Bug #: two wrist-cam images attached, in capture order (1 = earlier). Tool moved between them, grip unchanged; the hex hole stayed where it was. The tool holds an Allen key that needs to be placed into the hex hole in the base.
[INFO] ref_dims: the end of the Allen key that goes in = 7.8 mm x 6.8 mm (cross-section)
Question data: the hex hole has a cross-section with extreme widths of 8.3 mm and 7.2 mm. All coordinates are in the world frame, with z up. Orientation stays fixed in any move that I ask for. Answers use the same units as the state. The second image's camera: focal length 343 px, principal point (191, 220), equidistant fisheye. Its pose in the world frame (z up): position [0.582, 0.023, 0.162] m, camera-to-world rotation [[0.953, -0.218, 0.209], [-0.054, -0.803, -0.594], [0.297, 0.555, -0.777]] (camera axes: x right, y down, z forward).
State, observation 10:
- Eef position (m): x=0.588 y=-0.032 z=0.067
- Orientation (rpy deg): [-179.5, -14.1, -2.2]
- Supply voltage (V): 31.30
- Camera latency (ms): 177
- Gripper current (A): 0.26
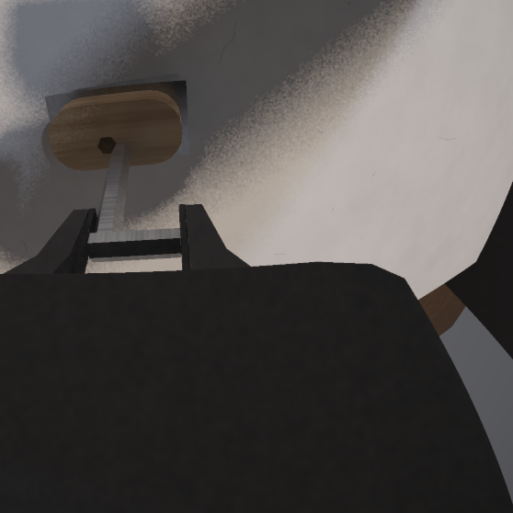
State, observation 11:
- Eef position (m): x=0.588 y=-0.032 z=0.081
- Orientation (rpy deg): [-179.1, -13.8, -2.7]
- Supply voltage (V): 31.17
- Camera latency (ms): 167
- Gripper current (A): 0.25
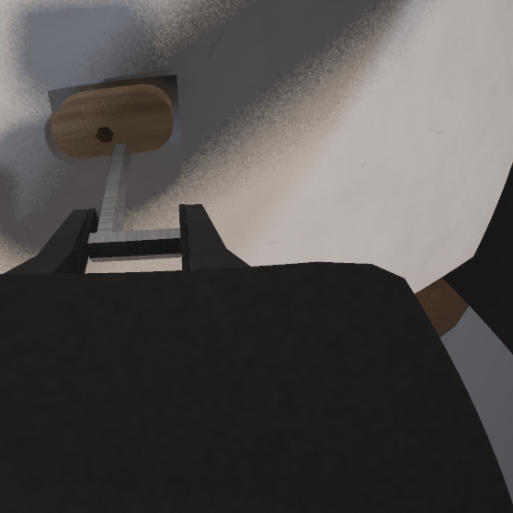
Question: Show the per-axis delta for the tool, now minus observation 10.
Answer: x=0.000 y=0.000 z=0.014
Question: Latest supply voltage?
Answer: 31.17 V
